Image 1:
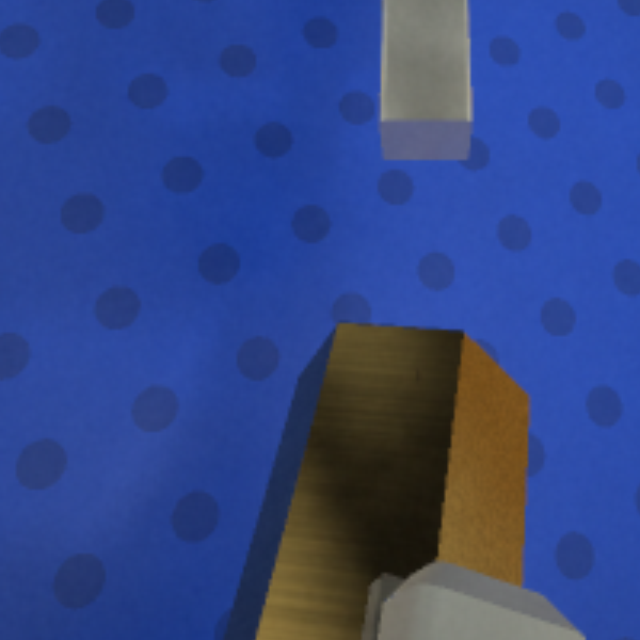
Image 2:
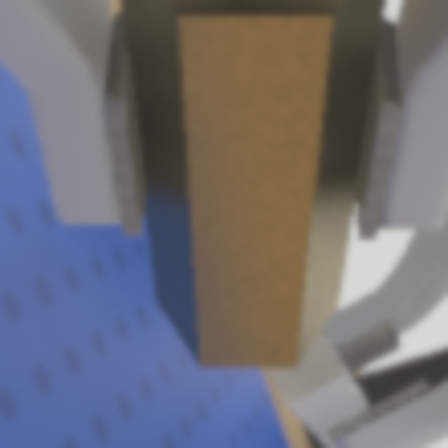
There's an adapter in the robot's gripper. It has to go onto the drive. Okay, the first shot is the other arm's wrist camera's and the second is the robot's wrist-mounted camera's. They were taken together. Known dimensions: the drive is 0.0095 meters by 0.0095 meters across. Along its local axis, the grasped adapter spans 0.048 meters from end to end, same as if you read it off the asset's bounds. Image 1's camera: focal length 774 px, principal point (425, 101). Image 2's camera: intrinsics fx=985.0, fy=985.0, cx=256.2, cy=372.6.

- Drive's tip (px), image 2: (300, 361)

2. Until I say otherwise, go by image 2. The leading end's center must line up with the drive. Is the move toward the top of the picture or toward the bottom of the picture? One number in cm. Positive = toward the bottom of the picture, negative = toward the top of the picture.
0.1
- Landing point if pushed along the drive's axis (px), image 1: (414, 145)
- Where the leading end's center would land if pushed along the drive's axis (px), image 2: (290, 357)

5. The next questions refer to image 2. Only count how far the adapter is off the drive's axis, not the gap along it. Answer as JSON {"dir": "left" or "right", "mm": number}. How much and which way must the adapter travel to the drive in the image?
{"dir": "right", "mm": 1}

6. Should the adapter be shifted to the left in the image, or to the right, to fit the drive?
It should be shifted to the right.
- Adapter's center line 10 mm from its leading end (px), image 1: (393, 494)
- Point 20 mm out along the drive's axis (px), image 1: (425, 333)

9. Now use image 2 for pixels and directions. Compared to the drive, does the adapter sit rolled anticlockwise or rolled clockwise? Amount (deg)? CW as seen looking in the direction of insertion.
6.6 degrees anticlockwise

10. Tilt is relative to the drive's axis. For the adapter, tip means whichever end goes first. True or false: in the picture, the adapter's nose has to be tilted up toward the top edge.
True
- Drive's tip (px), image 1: (425, 141)
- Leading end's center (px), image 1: (412, 382)
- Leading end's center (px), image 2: (248, 302)
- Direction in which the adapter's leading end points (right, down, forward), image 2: [-0.02, 0.51, 0.86]
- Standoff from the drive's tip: 2.4 cm
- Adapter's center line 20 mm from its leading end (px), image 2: (250, 187)

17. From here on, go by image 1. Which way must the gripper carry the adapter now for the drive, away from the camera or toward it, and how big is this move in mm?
Toward the camera, 1 mm.

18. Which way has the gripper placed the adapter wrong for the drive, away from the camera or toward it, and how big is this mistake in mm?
Away from the camera, 1 mm.
